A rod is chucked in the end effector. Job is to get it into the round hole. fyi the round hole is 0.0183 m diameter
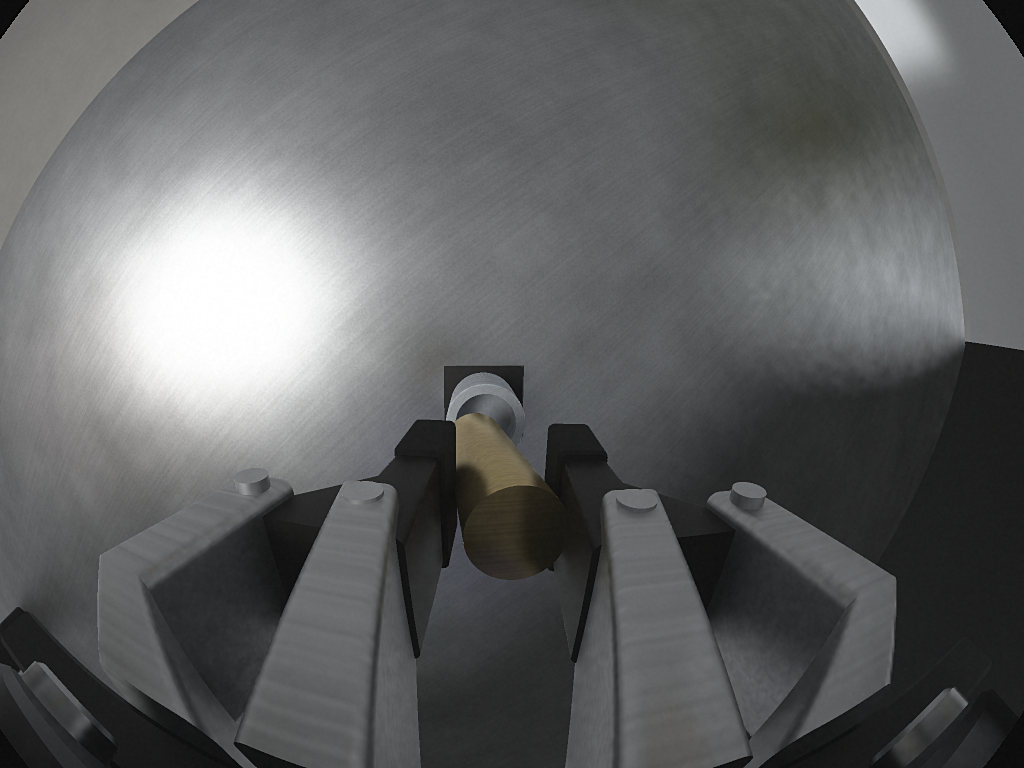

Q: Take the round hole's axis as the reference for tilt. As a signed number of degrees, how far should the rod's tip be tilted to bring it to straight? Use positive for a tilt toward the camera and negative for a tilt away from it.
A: +2°

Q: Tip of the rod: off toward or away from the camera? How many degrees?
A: Away, 2°

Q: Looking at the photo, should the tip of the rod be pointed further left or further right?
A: It should be pointed further right.

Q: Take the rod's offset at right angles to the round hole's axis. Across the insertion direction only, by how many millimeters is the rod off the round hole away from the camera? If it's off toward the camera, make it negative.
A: +2 mm

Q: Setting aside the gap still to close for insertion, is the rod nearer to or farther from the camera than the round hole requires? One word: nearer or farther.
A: farther

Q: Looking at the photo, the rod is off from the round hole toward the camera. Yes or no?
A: No

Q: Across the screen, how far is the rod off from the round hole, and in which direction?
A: 4 mm to the left
